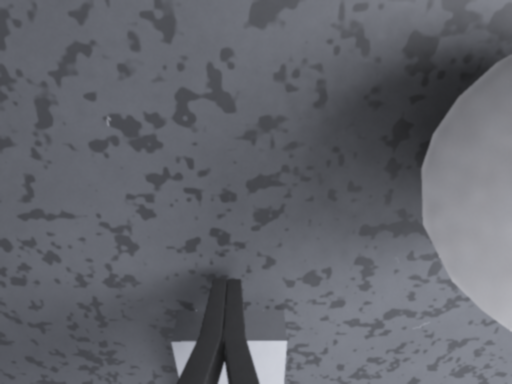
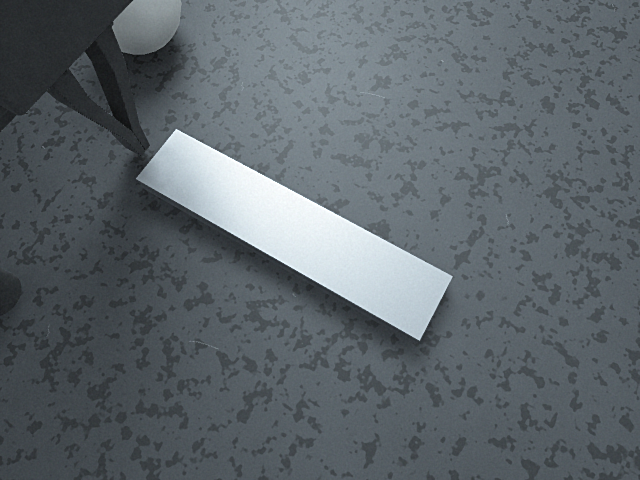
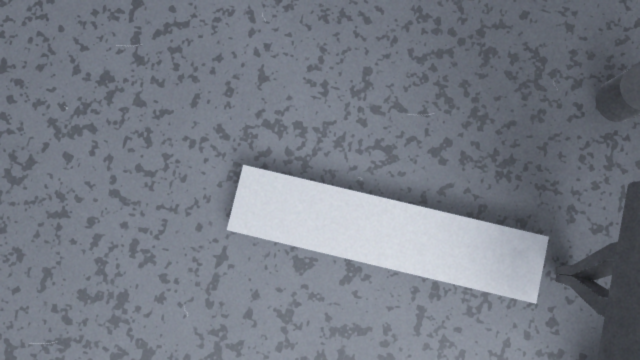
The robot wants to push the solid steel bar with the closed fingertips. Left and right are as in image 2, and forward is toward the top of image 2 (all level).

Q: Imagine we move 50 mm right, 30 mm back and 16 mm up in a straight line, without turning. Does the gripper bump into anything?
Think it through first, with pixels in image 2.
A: Path of the gripper's tip: [137, 146] to [198, 172]
Height above the table: 8 mm to 24 mm
After 13 mm, a finger hits the solid steel bar at [152, 159].
Answer: Yes
